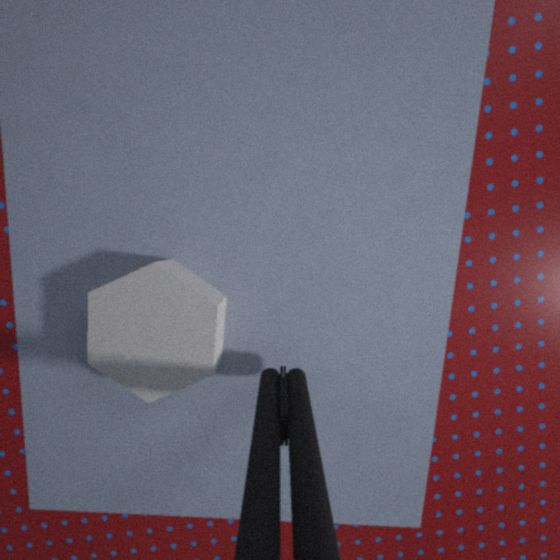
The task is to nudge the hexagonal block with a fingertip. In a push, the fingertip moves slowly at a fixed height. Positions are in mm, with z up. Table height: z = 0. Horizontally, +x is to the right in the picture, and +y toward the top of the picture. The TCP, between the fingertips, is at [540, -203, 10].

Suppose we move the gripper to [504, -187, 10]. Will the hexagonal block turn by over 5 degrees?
No.

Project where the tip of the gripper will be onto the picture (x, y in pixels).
[200, 343]

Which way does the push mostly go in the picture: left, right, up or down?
left

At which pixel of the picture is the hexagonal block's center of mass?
[161, 327]

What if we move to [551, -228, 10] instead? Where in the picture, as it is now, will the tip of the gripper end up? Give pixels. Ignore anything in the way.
[306, 429]
